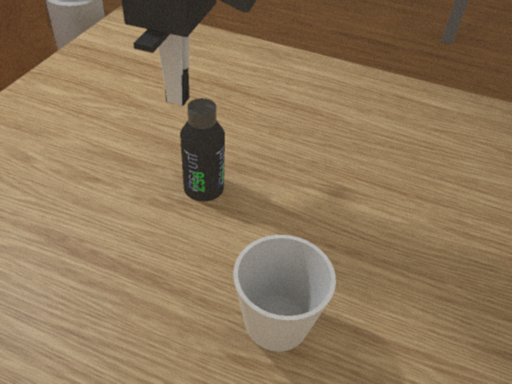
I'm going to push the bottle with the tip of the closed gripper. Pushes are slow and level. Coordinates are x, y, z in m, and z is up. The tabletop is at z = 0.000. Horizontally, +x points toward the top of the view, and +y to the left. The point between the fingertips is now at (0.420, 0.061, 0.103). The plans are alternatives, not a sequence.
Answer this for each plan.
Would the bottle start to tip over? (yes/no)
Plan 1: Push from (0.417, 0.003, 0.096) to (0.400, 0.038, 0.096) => yes
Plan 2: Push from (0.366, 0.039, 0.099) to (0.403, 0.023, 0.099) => yes
